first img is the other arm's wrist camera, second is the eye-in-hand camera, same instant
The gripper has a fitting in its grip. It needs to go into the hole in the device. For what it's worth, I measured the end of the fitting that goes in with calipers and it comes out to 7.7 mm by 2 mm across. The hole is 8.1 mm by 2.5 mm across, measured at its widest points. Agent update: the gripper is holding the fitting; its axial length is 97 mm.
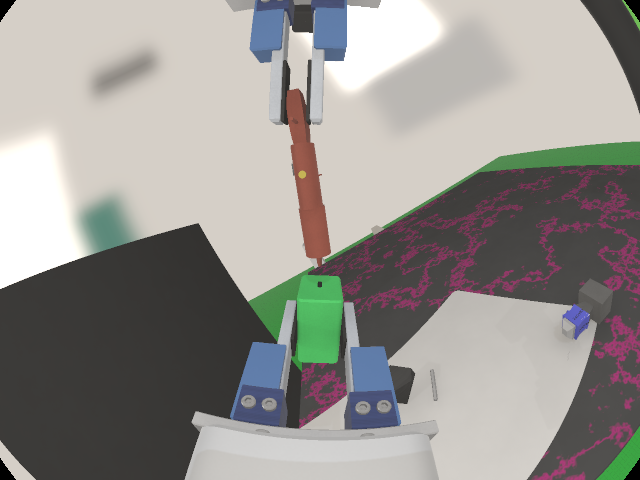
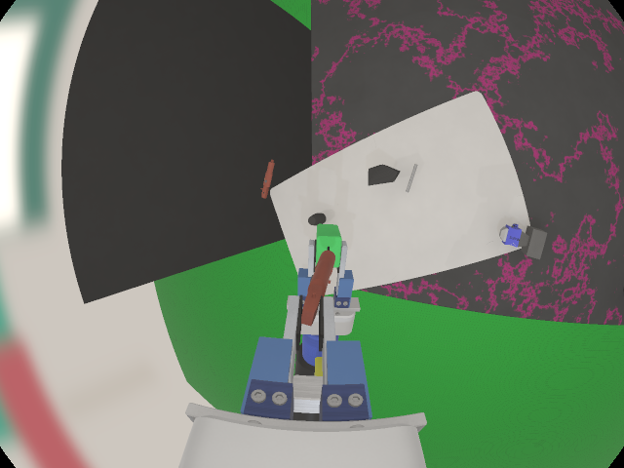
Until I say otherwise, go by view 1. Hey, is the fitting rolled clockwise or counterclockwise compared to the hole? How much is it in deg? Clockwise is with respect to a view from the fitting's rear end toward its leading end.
Unclear from this view: somewhere between 33° clockwise and 0°. I'd look again from closer, or from another side.
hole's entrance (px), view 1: (319, 284)
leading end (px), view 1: (320, 264)
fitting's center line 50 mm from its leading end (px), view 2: (320, 279)
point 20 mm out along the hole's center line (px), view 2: (329, 258)
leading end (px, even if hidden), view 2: (328, 254)
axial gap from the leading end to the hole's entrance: 12.2 mm
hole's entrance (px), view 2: (328, 250)
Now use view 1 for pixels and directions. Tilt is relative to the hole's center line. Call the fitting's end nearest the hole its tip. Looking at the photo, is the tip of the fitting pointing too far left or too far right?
It's pointing too far right.
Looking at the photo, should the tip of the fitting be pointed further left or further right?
It should be pointed further left.
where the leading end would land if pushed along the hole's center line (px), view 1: (319, 284)
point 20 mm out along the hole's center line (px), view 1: (320, 252)
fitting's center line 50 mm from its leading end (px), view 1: (307, 176)
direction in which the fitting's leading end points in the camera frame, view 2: [0.19, -0.29, 0.94]
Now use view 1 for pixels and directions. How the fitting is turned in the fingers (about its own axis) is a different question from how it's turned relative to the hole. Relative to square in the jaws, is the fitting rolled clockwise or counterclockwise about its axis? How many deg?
Unclear from this view: somewhere between 18° clockwise and 15° counterclockwise. I'd look again from closer, or from another side.
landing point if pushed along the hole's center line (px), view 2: (328, 250)
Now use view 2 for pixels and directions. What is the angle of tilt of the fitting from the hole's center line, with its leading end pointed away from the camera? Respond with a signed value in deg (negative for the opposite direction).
2
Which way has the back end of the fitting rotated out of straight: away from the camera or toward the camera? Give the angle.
Toward the camera, 2°
